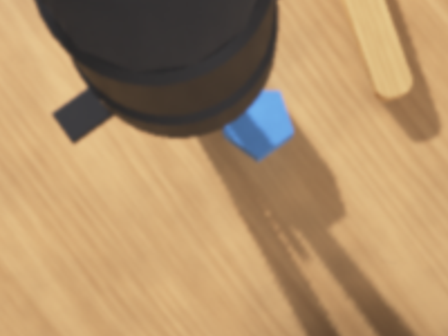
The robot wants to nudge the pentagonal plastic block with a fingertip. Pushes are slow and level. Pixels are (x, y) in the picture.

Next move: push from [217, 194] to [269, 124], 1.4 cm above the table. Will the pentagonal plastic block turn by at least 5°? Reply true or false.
true
